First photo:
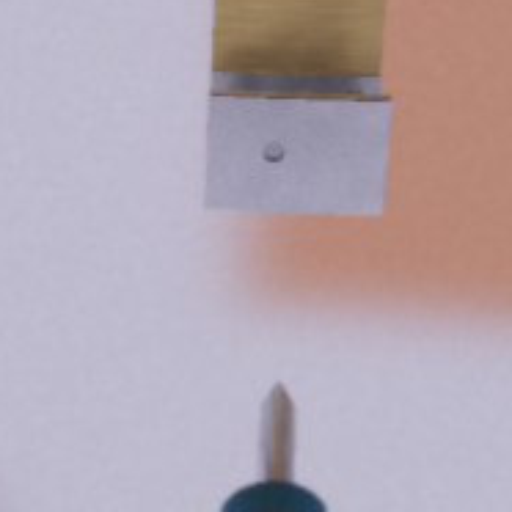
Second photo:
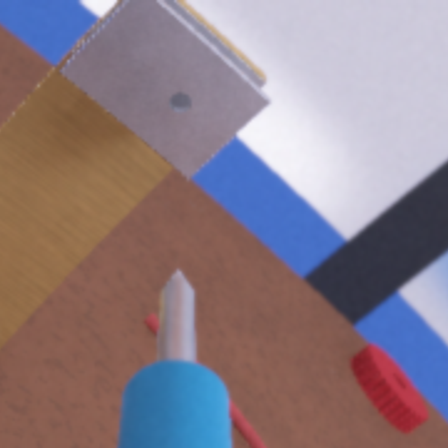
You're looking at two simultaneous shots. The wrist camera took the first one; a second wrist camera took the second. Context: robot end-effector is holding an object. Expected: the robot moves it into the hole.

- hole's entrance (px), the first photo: (273, 152)
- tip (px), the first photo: (278, 383)
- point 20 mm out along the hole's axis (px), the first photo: (275, 187)
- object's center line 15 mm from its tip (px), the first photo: (276, 450)
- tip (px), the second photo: (178, 272)
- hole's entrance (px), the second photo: (180, 102)
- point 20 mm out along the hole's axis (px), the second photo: (179, 127)
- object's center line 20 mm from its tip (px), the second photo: (176, 359)
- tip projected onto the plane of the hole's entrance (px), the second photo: (183, 102)
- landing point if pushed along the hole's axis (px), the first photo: (270, 154)

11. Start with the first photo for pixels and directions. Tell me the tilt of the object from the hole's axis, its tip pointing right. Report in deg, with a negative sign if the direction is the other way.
2

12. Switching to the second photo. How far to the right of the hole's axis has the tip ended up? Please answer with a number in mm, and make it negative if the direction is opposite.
0.7
